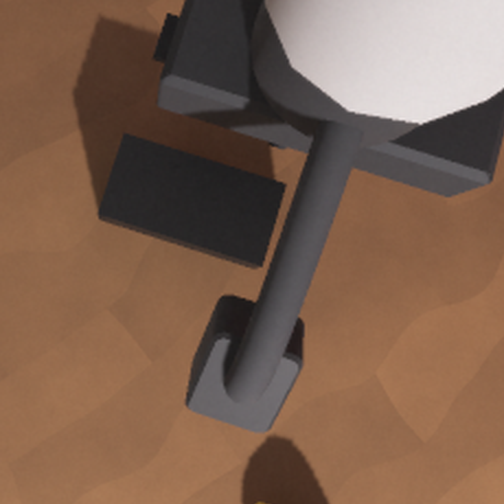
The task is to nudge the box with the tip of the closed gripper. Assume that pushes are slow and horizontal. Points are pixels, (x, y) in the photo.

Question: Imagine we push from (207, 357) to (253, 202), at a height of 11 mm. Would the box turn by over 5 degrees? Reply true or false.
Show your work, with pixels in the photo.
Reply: In the photo, it goes mostly up.
The center of mass is at (190, 202).
The push's line passes right of the center of mass.
Pushing up, right of the center of mass, turns it counterclockwise.
Answer: true
